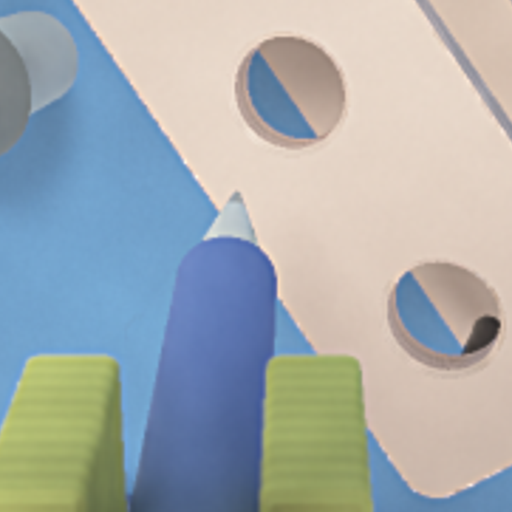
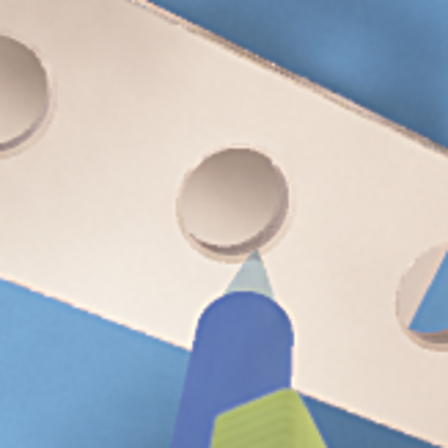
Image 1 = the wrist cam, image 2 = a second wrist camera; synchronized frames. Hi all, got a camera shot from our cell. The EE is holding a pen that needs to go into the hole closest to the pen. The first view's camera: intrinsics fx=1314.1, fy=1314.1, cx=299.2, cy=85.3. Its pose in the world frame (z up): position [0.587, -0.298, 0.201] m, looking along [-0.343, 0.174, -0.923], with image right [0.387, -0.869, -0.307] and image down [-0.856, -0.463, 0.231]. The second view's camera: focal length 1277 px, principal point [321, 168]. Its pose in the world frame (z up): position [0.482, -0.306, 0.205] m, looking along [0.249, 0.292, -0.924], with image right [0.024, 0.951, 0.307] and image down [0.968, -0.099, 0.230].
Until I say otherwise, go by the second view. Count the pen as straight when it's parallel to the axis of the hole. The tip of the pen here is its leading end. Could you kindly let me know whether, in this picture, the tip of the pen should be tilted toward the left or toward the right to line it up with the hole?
The tip should be tilted toward the left.

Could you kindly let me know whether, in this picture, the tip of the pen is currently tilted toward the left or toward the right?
The tip is tilted toward the right.

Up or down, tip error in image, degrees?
Up 4°

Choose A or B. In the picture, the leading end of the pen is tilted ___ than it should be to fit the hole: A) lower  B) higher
B

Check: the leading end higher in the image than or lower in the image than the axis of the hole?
Higher

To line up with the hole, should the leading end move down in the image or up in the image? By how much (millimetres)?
Down, 2.1 mm
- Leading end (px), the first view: [236, 195]
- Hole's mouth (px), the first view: [286, 94]
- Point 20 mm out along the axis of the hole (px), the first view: [231, 136]
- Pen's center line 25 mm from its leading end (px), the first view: [224, 303]
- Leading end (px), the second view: [255, 253]
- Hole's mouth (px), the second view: [237, 203]
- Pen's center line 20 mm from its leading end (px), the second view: [245, 332]
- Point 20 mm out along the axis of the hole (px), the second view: [279, 247]
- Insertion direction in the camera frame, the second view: [-0.31, -0.23, 0.92]
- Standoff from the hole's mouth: 27.9 mm
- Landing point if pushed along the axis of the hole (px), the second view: [199, 191]
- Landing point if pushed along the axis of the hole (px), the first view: [313, 127]
